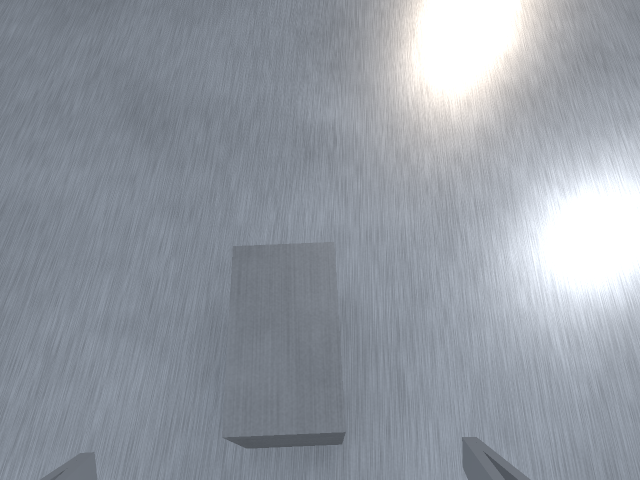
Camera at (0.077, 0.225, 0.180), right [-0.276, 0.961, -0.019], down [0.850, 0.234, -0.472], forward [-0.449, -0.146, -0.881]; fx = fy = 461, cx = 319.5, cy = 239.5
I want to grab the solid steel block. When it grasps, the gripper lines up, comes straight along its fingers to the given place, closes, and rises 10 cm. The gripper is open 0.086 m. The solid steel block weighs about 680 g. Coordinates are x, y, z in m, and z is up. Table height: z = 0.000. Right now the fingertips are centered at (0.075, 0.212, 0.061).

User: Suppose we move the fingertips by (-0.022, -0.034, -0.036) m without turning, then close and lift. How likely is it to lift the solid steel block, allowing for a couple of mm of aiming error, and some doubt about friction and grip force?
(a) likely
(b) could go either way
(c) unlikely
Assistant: b

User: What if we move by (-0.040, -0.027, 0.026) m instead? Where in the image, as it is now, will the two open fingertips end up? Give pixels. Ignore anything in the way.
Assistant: (29, 242) and (397, 227)
